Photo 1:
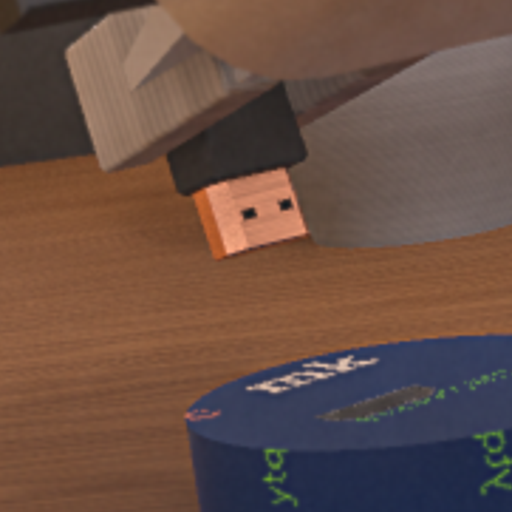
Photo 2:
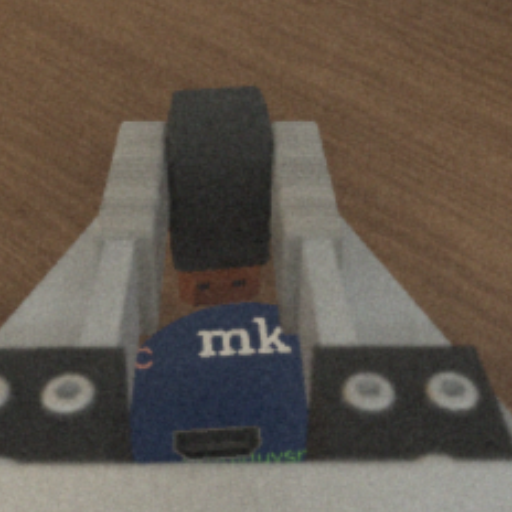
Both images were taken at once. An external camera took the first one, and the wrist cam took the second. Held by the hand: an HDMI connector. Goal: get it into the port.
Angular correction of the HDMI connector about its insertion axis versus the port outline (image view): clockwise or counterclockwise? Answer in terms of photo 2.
clockwise

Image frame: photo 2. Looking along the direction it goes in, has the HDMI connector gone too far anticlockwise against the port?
Yes

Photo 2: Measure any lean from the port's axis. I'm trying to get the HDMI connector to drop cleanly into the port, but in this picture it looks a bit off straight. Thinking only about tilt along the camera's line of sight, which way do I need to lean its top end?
Toward the camera

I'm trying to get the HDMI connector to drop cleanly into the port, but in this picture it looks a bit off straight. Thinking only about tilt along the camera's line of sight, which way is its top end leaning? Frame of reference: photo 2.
Away from the camera

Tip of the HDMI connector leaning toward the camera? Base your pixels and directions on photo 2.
Yes

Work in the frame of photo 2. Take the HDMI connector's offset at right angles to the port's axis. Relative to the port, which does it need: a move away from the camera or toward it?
toward

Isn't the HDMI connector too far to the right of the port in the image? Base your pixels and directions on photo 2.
No

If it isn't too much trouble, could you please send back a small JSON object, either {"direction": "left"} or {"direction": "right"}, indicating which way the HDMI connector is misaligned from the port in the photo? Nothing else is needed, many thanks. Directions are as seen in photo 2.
{"direction": "left"}

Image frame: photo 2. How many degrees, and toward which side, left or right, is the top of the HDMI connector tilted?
2 degrees, left

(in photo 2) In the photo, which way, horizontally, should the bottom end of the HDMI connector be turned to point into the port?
Left

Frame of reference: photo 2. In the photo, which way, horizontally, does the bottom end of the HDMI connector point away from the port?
Right
